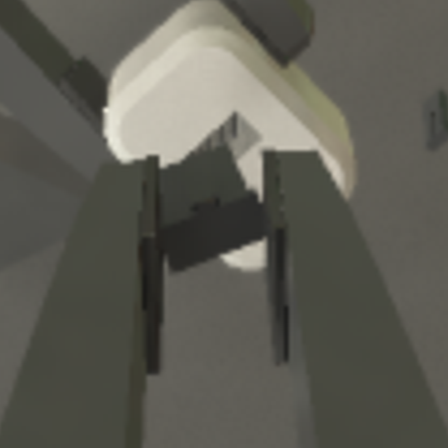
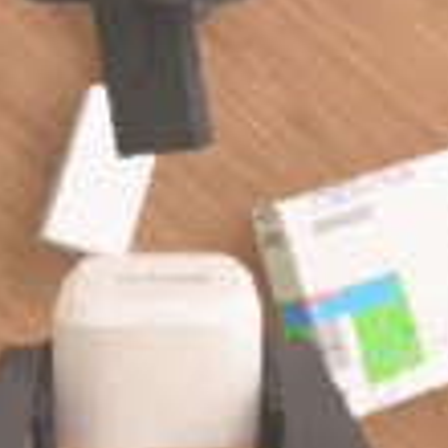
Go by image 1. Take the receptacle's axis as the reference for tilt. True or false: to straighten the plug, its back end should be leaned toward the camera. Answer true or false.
false
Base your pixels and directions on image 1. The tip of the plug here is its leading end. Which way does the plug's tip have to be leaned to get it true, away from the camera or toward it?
Toward
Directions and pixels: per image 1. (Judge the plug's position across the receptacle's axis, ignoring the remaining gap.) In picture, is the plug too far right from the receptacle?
No
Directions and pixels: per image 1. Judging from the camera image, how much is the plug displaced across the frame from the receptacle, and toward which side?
3.5 mm toward the left
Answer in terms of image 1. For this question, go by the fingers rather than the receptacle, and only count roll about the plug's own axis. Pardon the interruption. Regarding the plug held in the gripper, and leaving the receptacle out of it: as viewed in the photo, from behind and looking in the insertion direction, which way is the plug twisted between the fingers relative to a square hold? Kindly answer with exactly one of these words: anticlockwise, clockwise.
anticlockwise
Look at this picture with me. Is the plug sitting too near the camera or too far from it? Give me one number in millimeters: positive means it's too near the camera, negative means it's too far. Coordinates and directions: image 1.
+3.3 mm
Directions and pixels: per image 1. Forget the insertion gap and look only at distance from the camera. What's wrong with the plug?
Too close to the camera.
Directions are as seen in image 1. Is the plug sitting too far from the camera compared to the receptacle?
No
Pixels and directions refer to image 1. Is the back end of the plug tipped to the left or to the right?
right
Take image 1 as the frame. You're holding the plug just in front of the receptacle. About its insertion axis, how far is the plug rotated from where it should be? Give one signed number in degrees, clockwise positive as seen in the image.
+26°
